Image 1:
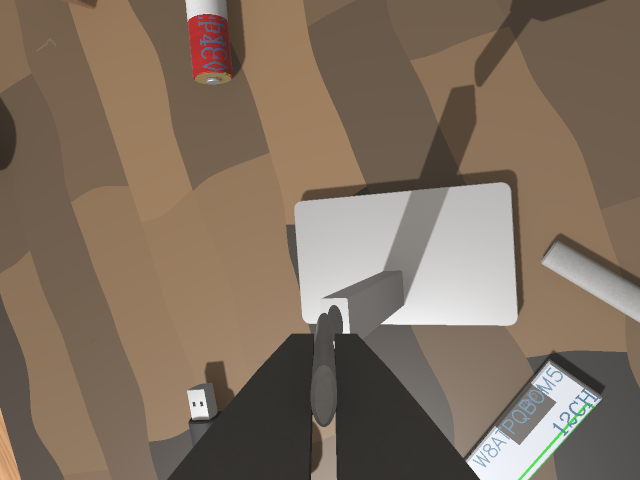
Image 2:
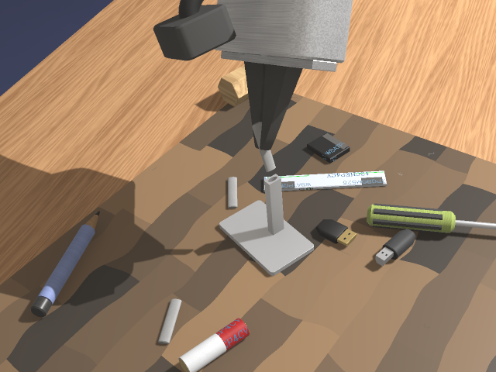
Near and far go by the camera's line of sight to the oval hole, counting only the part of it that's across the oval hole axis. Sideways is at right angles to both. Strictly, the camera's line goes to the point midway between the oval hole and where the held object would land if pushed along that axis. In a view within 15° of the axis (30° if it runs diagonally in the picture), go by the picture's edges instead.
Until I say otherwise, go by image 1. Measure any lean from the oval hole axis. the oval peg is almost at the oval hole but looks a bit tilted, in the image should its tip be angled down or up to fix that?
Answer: its tip should be angled down.
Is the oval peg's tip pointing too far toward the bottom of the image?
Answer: No
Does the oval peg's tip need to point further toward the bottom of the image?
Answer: Yes
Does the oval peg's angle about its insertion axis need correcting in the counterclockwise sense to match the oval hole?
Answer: Yes.
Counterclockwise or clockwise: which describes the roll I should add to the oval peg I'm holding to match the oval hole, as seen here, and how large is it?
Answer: Counterclockwise, 4.2°.
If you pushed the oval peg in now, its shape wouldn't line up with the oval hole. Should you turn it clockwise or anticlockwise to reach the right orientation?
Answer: Turn it anticlockwise.
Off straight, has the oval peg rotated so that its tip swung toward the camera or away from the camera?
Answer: Away from the camera
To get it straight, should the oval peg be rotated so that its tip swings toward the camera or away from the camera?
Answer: Toward the camera
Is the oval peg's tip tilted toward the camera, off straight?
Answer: No.
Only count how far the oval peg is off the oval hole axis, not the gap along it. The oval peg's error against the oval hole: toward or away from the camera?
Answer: Toward
